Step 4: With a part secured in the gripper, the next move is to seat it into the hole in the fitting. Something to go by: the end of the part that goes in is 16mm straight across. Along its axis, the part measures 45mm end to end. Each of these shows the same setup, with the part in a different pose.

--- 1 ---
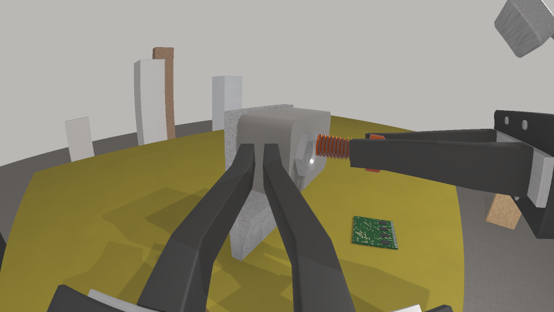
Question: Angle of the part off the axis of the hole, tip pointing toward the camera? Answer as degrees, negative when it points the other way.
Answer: +6
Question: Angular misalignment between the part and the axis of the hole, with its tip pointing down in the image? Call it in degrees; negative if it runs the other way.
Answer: +2

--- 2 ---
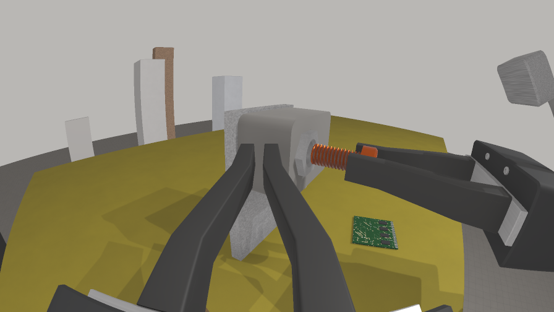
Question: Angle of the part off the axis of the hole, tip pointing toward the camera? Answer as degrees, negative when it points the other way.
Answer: 0
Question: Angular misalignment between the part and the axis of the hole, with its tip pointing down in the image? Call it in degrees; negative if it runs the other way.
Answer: 0

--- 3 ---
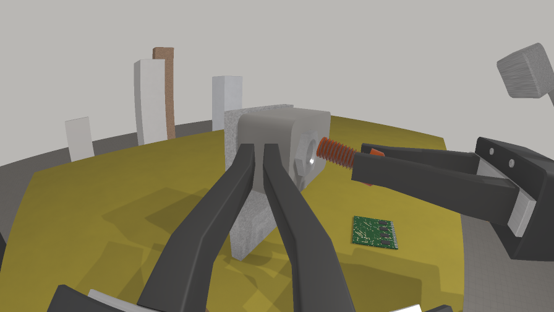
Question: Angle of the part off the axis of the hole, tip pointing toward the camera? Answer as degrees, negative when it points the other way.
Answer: +4
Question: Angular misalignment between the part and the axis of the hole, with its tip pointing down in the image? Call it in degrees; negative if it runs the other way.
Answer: -11

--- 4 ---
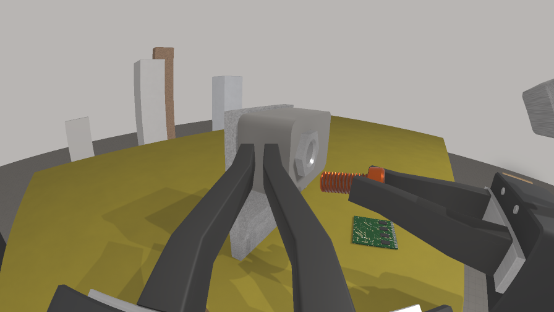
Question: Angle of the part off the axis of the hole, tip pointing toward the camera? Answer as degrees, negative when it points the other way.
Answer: -5
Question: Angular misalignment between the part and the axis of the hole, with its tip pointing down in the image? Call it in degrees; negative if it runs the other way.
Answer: +9
